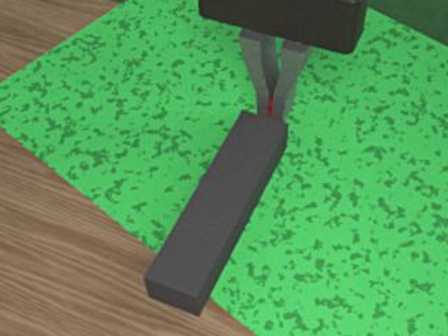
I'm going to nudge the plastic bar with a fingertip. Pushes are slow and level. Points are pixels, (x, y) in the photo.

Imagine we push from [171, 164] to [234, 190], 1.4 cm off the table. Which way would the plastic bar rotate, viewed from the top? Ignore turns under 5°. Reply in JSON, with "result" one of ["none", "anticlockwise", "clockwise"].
{"result": "clockwise"}
